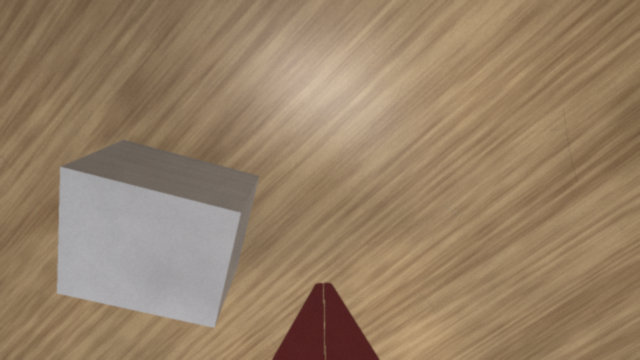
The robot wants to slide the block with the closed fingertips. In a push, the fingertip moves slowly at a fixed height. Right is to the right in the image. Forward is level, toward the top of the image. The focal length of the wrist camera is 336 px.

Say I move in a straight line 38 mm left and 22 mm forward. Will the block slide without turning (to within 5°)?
No.
